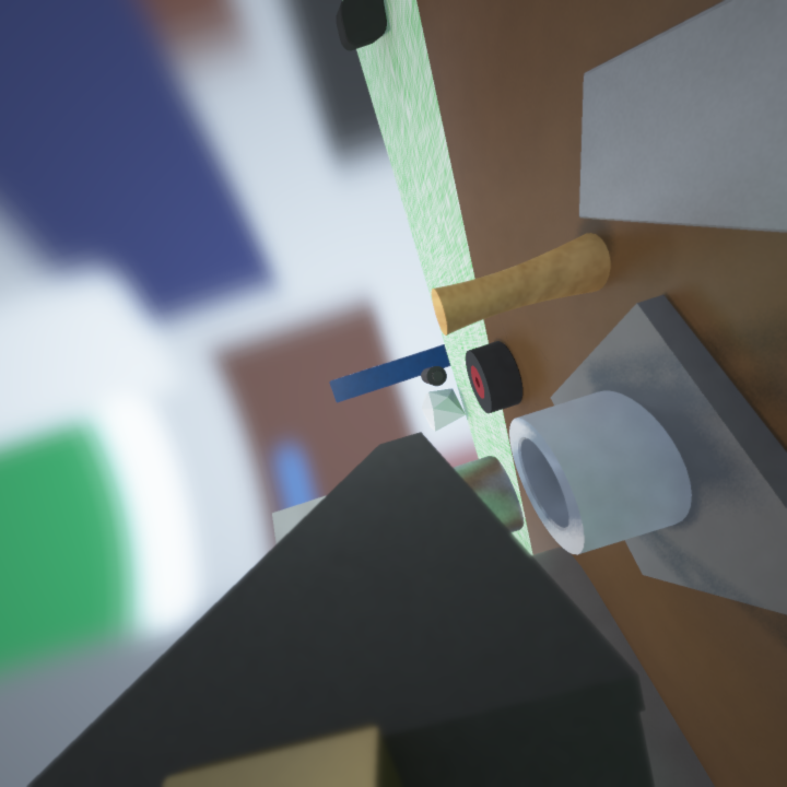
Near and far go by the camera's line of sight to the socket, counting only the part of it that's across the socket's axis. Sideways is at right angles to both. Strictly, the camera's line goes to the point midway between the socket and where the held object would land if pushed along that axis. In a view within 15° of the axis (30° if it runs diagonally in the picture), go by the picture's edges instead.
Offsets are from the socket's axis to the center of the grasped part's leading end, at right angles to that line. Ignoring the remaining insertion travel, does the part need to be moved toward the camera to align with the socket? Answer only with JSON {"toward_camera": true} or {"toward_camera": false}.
{"toward_camera": true}
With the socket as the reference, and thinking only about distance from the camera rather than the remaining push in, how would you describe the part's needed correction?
Closer to the camera
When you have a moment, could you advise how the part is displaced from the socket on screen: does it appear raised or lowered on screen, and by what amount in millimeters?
Raised, 1 mm
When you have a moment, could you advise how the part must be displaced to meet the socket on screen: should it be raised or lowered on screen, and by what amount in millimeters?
Lowered, 1 mm
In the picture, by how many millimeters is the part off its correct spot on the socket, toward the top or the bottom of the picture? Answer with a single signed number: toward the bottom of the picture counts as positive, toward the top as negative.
-1 mm
